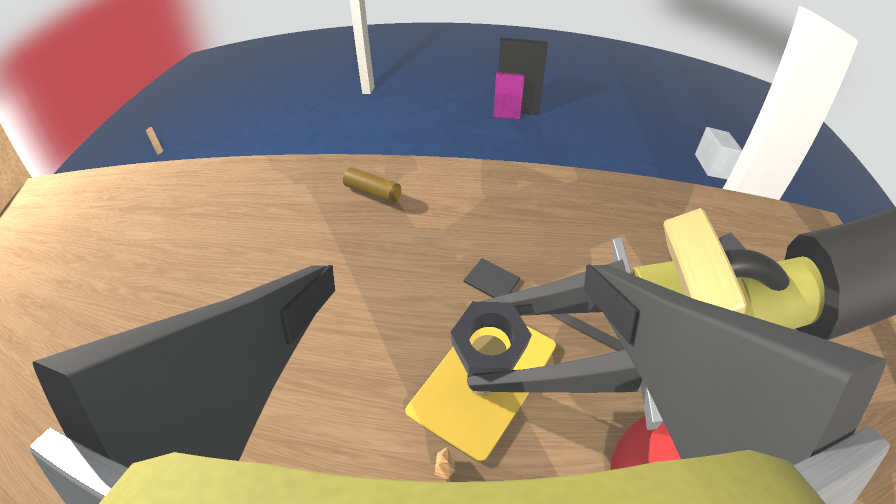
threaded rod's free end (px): (488, 351)
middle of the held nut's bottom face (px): (489, 346)
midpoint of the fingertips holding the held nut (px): (470, 345)
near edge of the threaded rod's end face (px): (485, 367)
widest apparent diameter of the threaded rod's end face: 36 px
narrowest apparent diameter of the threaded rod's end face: 32 px
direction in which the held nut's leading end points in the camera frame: [0.03, 0.55, 0.83]
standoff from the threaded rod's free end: 6.6 mm
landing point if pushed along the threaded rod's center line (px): (488, 350)
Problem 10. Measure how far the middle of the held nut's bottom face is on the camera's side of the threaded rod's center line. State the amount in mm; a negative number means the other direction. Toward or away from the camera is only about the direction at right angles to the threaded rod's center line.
-0.2
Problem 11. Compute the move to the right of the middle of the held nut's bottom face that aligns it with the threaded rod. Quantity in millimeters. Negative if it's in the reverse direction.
-0.3
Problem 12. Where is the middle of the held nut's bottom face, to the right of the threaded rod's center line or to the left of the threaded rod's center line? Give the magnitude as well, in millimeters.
0.3 mm right
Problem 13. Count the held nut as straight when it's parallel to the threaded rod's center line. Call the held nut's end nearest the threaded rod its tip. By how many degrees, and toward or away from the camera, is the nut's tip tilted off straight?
7 degrees, away from the camera.
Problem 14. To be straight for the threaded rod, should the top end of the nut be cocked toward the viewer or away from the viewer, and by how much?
Away from the viewer, 7°
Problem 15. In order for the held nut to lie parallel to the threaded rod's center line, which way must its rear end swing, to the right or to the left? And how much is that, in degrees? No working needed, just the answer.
0°
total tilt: 7°
